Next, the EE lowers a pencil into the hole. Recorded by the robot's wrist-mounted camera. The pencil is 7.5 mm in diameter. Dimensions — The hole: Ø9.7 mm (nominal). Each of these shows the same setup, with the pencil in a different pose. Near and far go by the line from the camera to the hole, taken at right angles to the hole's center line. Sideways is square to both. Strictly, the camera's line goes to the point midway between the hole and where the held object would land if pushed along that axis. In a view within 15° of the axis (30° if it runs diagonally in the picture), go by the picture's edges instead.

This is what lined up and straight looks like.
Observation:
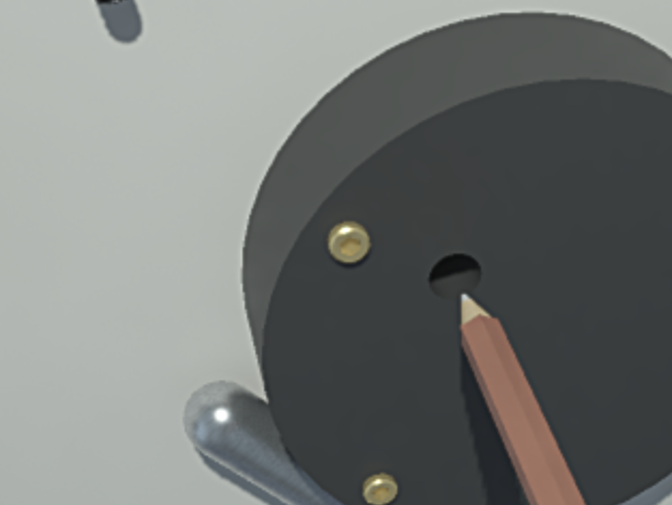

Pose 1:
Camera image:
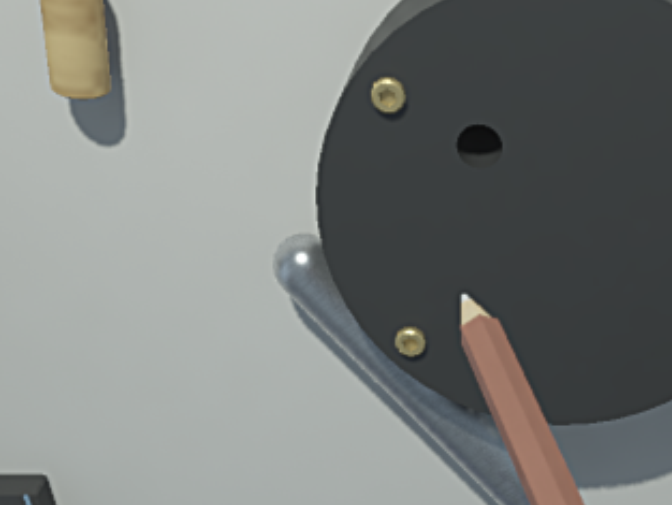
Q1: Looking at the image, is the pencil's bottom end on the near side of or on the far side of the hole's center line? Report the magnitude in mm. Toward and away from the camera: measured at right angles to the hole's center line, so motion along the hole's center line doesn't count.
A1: far side, 3.0 mm
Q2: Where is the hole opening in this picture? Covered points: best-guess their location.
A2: (479, 146)
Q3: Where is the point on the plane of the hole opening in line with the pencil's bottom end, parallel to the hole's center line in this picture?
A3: (487, 162)
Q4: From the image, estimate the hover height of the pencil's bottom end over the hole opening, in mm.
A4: 58.5 mm

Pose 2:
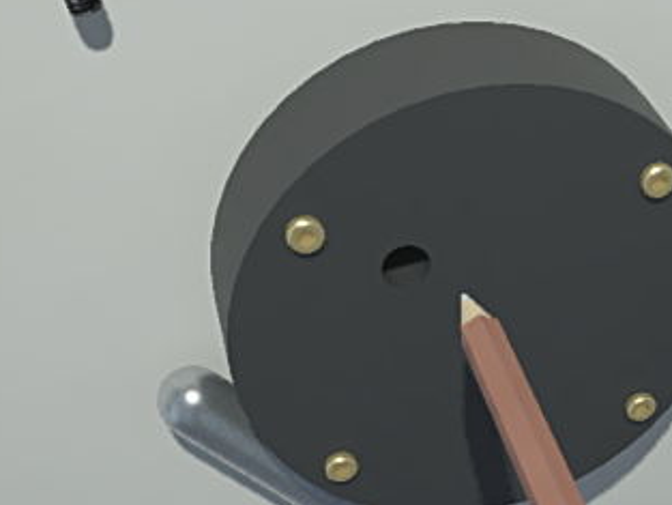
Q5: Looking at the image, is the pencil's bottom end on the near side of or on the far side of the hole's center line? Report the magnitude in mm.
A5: near side, 7.1 mm
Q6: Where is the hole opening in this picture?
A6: (406, 267)
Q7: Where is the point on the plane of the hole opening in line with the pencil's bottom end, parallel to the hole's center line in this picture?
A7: (430, 222)
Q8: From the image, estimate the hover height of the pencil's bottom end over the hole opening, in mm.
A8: 24.6 mm

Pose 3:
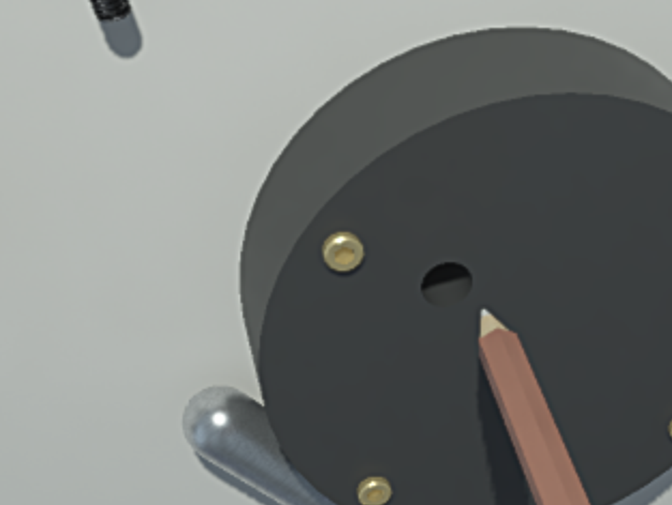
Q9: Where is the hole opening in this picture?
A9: (446, 284)
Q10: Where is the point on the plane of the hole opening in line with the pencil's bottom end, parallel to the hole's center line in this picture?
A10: (468, 278)
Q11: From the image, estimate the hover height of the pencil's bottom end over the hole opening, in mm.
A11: 10.7 mm

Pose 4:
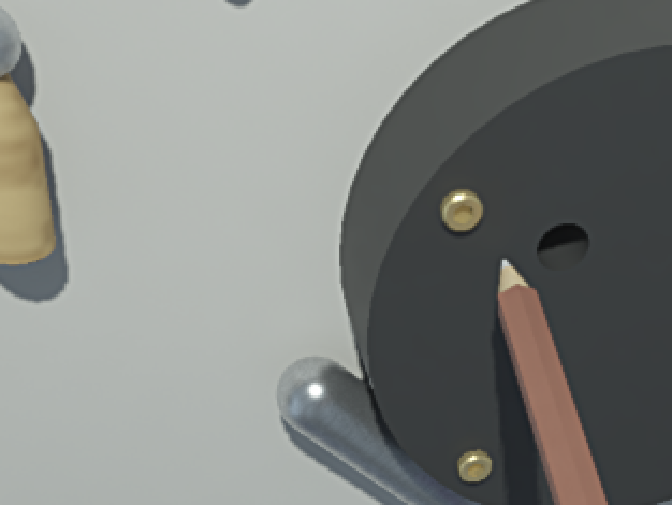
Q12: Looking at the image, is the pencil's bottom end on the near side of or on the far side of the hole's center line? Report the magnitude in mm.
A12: near side, 4.4 mm
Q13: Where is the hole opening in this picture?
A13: (563, 247)
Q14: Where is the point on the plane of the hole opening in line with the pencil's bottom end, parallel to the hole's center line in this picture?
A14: (502, 257)
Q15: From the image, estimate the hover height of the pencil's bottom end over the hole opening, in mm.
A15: 1.4 mm
